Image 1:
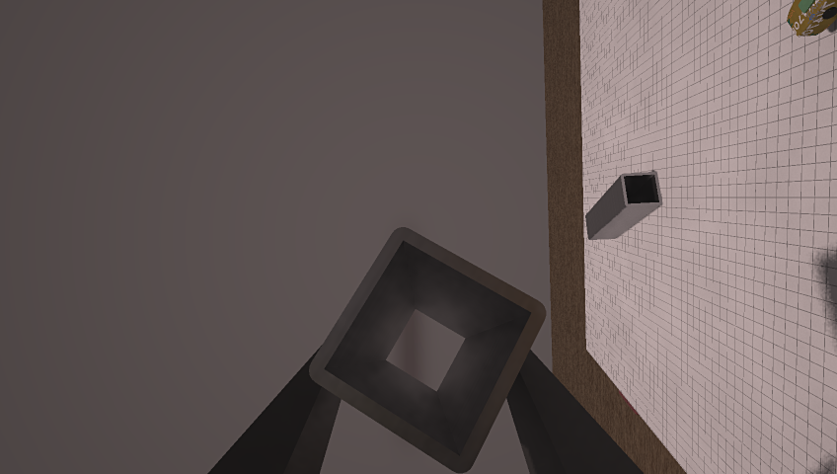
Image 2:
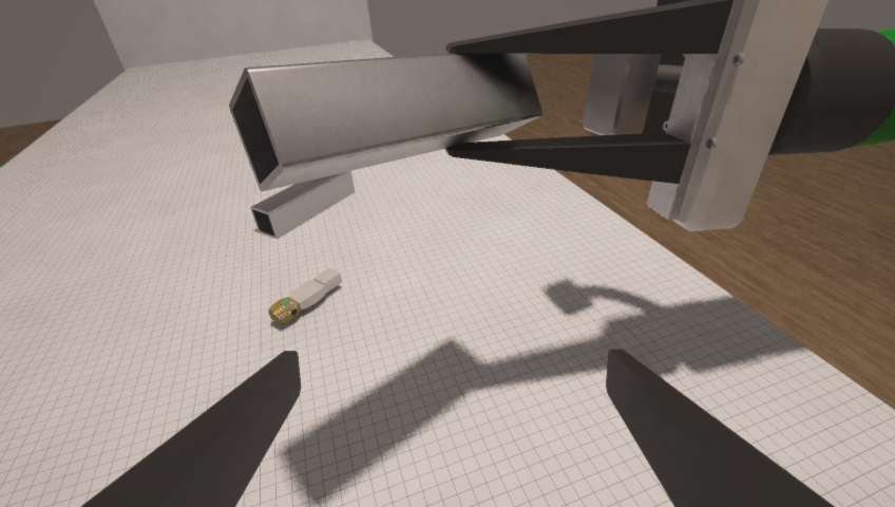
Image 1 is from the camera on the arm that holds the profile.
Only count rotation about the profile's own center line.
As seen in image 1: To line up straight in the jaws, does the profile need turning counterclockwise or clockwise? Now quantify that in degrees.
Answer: Counterclockwise, 31°
